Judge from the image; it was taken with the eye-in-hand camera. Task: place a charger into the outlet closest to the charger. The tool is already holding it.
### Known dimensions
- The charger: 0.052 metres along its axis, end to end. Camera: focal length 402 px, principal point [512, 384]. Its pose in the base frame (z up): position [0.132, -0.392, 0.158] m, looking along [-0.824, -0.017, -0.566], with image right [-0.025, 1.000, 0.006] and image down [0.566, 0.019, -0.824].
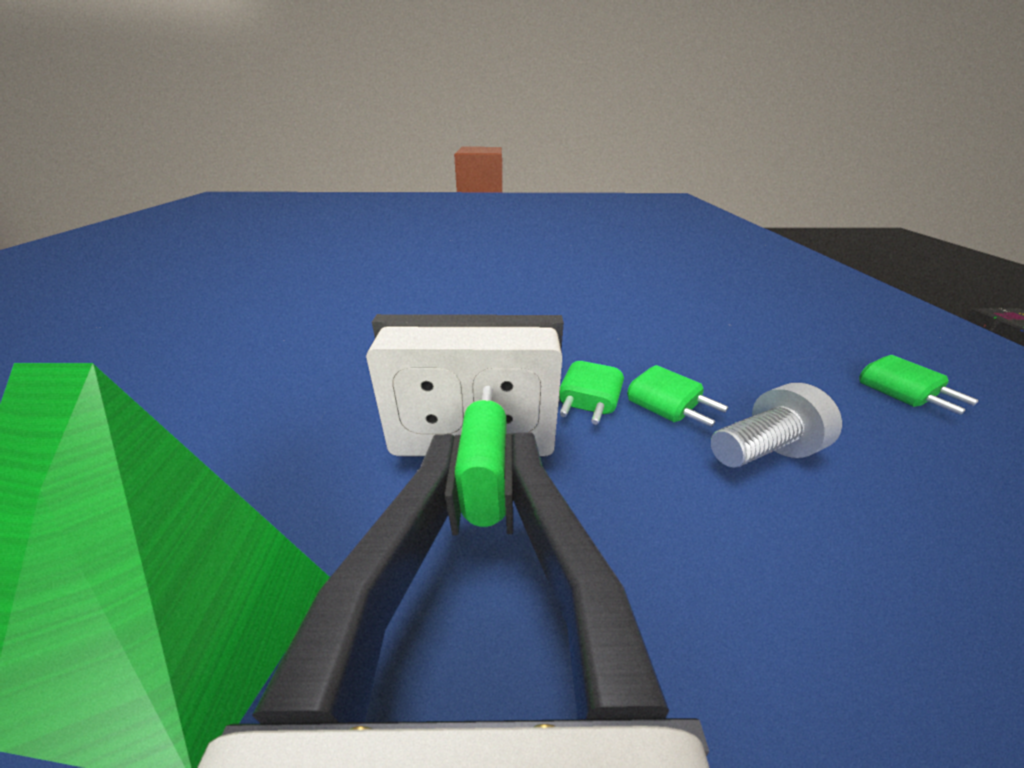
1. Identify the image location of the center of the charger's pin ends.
[489, 405]
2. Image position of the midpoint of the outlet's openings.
[506, 403]
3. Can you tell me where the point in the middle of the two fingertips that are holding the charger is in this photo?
[485, 454]
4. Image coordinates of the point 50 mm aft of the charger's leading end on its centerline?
[481, 493]
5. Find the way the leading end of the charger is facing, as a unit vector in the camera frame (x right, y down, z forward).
[0.01, -0.58, 0.82]
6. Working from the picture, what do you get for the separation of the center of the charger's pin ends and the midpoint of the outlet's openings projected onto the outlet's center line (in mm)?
1.5 mm
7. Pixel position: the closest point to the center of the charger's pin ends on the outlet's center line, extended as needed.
[506, 405]
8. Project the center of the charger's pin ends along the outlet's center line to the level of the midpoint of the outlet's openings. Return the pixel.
[489, 403]
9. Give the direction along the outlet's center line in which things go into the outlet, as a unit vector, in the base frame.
[-1.00, -0.03, 0.00]
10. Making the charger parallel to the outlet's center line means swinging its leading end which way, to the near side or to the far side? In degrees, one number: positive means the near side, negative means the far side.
-1
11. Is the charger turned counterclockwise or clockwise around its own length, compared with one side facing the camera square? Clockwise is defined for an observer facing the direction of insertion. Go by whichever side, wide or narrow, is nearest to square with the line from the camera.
counterclockwise
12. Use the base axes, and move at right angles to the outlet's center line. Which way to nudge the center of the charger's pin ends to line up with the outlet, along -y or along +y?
+y
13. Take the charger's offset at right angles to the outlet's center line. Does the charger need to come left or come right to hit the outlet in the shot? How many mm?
Right, 8.0 mm
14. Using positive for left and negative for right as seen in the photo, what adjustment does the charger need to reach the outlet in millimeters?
-8.0 mm
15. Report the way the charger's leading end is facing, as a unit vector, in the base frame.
[-1.00, -0.01, 0.02]
